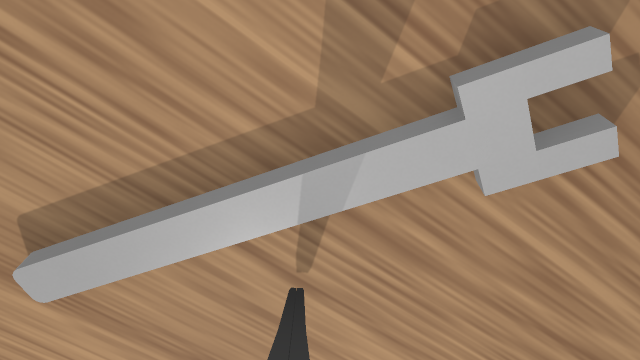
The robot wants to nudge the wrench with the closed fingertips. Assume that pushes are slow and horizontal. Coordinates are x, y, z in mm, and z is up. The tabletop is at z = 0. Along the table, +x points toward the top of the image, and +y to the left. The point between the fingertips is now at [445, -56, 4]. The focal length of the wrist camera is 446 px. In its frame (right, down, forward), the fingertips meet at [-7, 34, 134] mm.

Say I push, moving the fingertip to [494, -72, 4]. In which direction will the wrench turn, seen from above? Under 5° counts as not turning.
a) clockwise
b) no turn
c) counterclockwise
c

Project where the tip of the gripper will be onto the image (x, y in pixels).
[354, 145]

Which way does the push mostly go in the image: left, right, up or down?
up
